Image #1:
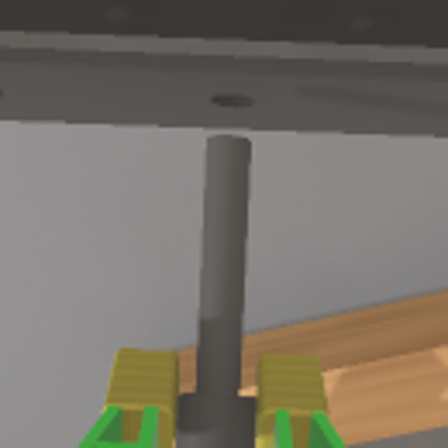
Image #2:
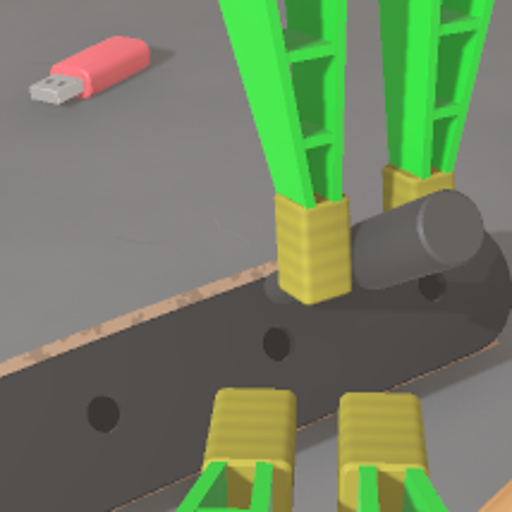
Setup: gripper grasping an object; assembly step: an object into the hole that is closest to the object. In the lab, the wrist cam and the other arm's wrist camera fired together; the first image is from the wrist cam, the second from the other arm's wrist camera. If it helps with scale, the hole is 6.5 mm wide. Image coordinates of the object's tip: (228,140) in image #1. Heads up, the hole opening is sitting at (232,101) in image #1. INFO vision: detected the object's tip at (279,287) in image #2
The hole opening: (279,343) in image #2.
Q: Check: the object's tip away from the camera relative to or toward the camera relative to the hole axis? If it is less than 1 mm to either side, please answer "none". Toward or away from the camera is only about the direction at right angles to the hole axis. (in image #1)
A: toward
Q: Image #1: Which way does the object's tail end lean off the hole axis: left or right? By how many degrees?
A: left, 1°
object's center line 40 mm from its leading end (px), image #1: (215,446)
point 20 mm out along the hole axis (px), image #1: (228,245)
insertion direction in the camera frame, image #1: [0.03, -1.00, -0.07]
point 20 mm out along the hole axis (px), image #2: (330,331)
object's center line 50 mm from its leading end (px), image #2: (427,235)
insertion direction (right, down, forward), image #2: [-0.50, -0.02, 0.86]
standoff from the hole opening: 7.8 mm
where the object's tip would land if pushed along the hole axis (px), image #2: (261,293)
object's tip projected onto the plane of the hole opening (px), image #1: (230,79)
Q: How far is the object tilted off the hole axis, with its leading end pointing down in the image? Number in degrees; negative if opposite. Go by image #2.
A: +1
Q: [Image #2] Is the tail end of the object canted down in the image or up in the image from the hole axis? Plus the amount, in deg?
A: up, 1°
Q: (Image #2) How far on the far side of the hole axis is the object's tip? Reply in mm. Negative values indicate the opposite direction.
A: -0.7
